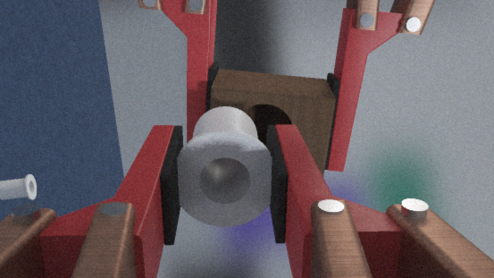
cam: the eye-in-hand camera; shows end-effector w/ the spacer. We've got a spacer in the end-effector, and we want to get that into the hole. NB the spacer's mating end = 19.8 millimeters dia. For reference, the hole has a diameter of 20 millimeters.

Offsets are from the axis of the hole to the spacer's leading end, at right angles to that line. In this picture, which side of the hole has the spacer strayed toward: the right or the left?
It has strayed toward the left.
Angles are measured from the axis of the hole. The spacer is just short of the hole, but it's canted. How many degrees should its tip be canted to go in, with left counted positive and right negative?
-4°
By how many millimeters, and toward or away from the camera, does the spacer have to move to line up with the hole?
1.5 mm away from the camera.
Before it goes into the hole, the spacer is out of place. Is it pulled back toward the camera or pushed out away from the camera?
Pulled back
